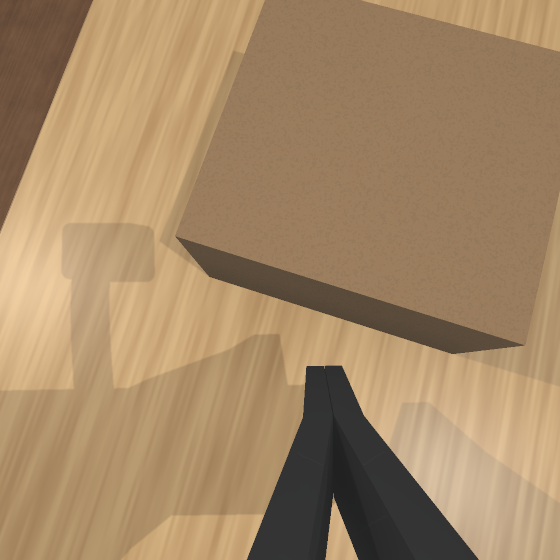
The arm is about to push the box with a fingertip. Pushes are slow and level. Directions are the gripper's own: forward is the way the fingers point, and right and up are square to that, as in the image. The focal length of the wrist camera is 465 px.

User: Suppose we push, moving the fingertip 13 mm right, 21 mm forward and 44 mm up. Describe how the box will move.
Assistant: It slides along with almost no turn.
